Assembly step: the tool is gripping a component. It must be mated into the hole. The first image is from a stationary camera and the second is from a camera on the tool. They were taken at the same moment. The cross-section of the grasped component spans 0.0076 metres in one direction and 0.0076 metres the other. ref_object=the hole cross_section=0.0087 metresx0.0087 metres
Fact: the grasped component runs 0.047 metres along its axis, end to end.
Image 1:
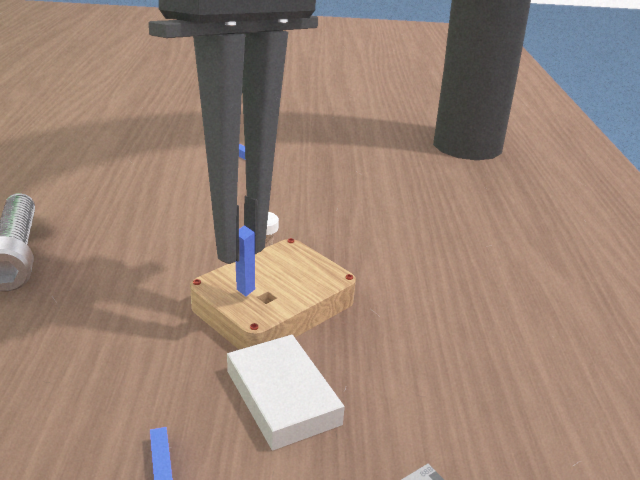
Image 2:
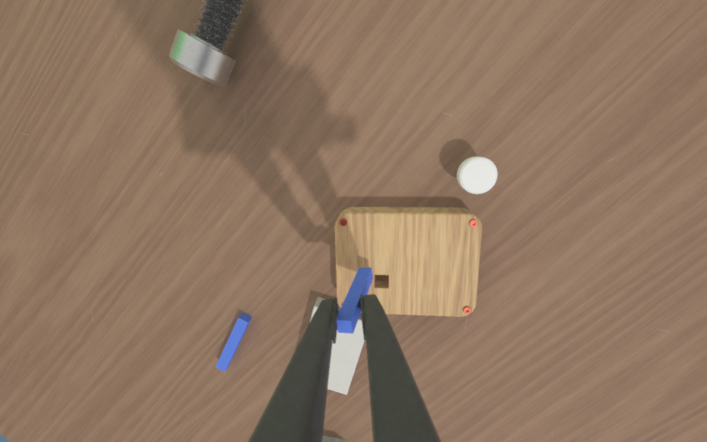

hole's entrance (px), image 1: (266, 297)
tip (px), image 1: (245, 289)
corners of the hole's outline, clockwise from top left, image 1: (256, 296), (267, 291), (277, 298), (265, 303)
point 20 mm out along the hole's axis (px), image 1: (267, 269)
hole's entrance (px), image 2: (381, 281)
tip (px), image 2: (366, 272)
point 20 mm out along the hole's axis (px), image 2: (381, 296)
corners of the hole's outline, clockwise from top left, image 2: (374, 274), (388, 275), (388, 288), (374, 287)
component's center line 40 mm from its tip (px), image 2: (348, 317)
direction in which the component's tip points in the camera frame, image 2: [0.25, -0.41, 0.88]
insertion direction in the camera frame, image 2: [0.10, -0.24, 0.97]
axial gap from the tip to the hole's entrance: 5.6 mm
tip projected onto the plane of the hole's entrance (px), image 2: (366, 269)
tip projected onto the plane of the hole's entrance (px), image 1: (246, 297)
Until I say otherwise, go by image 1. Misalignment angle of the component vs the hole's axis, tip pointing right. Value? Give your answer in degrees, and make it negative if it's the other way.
1
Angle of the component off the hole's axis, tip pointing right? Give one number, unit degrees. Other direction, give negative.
1
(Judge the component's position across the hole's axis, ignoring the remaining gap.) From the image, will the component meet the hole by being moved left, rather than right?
No
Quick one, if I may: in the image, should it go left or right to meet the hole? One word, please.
right
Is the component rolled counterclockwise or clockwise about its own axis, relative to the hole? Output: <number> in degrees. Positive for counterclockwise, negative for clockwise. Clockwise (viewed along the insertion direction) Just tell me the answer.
6
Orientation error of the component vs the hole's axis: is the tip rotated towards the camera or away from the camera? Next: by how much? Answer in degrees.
away, 14 degrees
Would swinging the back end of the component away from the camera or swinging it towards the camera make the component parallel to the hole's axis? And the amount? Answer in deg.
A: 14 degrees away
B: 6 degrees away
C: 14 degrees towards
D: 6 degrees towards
A
